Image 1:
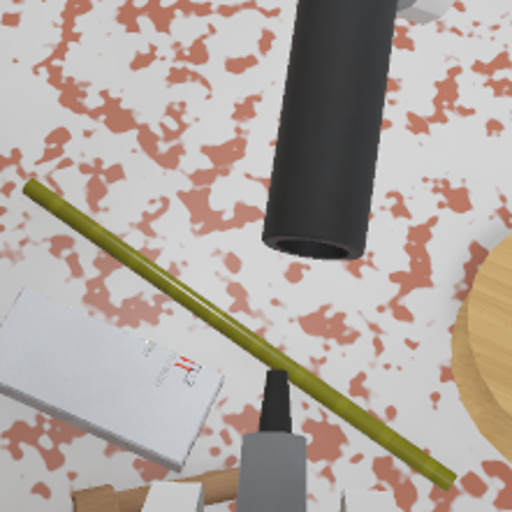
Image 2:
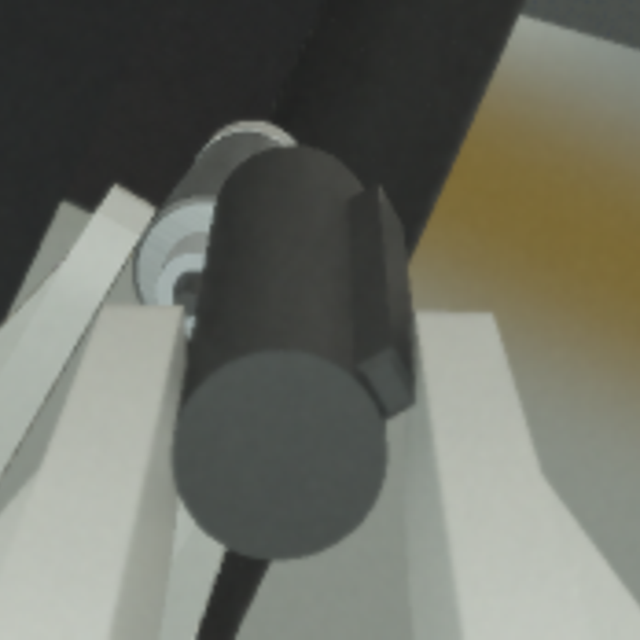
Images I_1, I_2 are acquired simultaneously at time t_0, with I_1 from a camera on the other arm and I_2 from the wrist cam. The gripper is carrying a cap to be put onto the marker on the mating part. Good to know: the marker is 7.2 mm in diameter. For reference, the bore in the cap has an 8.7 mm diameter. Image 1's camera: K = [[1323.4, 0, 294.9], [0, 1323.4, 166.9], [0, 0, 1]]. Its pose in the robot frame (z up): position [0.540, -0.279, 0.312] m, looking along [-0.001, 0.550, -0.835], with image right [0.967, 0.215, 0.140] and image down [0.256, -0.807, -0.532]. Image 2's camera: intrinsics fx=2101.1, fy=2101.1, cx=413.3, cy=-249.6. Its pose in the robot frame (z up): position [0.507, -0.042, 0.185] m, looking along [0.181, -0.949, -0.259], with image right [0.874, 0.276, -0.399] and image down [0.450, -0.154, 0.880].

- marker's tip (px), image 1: (277, 371)
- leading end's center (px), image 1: (312, 249)
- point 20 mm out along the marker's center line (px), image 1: (285, 187)
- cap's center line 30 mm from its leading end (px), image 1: (346, 9)
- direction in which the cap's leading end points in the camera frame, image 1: [-0.14, 0.95, -0.26]
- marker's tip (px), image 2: (186, 305)
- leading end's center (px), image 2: (291, 221)
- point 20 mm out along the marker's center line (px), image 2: (160, 355)
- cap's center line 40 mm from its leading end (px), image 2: (280, 431)
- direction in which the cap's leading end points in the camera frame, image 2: [-0.04, -0.08, 1.00]
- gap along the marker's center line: 17.5 mm
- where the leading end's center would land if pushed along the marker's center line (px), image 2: (301, 190)
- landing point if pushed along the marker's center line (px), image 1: (307, 399)
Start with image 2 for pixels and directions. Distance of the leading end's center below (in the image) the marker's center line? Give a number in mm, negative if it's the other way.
-9.5
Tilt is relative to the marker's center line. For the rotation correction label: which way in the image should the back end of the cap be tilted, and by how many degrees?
Left, 2°
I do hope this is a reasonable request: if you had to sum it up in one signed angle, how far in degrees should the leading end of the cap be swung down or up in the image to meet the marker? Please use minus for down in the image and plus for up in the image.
-9°
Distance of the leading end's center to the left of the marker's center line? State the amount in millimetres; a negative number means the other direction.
-9.6
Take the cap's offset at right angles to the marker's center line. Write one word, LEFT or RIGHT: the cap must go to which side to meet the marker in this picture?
LEFT
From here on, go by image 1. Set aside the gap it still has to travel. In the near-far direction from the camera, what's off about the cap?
It's too far from the camera.
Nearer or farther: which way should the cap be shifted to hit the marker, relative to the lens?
Nearer
